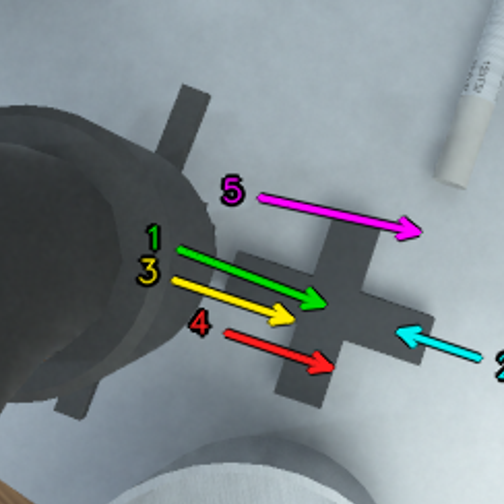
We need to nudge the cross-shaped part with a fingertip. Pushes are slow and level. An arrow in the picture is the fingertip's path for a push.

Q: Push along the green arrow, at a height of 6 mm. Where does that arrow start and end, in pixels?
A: From [180, 249] to [322, 304]

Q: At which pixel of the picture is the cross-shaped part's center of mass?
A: [328, 307]

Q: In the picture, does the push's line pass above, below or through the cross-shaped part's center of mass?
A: Through it

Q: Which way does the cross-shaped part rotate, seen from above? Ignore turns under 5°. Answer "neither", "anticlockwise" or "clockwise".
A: neither
